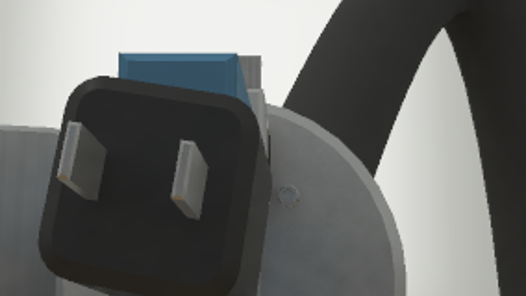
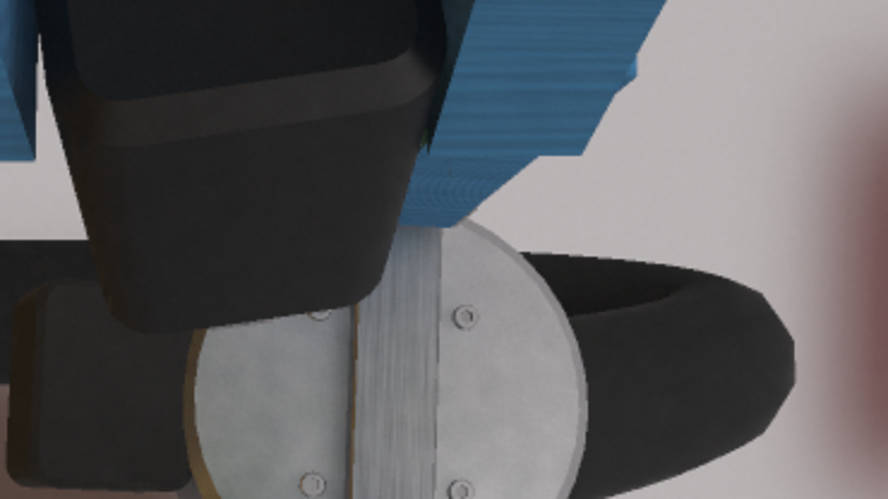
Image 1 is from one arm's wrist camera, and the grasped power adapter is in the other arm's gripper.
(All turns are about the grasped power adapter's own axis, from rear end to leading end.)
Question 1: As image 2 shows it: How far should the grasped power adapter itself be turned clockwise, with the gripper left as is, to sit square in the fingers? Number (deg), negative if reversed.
8
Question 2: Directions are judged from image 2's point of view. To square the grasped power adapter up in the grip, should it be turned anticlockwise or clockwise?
clockwise
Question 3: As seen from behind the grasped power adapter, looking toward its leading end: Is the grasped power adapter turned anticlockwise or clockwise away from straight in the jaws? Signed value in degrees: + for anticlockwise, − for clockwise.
8
